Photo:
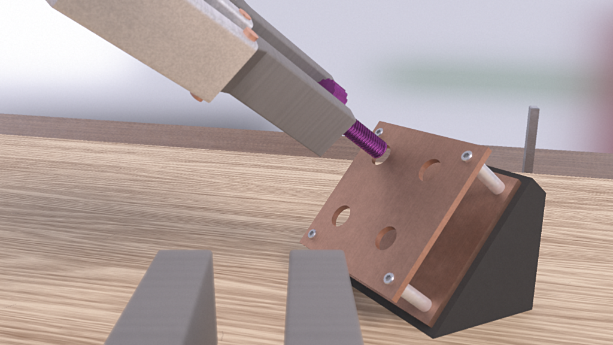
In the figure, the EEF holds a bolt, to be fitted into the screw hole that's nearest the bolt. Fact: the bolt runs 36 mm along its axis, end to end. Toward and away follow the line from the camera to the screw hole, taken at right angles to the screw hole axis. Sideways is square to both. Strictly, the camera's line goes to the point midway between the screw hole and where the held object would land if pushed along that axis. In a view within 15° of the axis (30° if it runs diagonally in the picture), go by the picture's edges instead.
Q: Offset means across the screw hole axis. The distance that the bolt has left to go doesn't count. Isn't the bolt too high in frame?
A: Yes
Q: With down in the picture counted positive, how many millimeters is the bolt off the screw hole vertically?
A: -0.9 mm
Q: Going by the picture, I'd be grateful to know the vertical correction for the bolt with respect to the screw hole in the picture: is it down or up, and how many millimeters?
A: Down, 0.9 mm
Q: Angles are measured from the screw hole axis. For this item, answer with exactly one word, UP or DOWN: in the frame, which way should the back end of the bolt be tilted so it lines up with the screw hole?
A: UP
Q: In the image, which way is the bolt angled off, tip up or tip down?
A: Tip up
